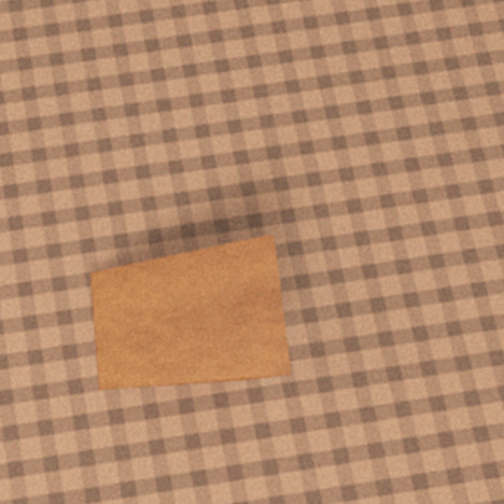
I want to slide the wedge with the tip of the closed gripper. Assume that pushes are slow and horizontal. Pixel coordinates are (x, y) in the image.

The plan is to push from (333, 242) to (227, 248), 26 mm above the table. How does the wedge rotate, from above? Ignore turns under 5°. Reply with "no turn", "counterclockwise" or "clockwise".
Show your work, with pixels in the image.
In the image, it goes mostly left.
The center of mass is at (197, 319). Projected to the push's height, it's at (207, 313).
The push's line passes above the center of mass.
Pushing left, above the center of mass, turns it counterclockwise.
Answer: counterclockwise
